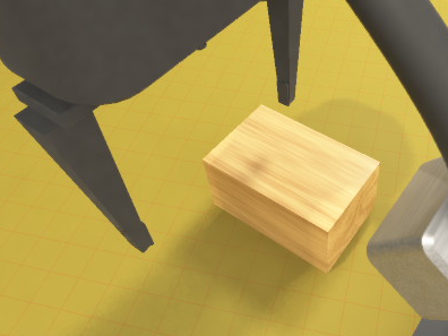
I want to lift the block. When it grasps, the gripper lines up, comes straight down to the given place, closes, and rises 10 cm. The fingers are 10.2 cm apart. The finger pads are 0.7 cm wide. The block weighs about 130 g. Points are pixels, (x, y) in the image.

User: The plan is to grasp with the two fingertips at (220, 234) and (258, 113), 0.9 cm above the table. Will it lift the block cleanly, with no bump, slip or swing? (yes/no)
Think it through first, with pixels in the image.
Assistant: Way in: clear.
The fingers overlap it by 3.6 cm from their tips.
They meet a corner or a slope.
That's too steep for friction to hold.
Answer: no
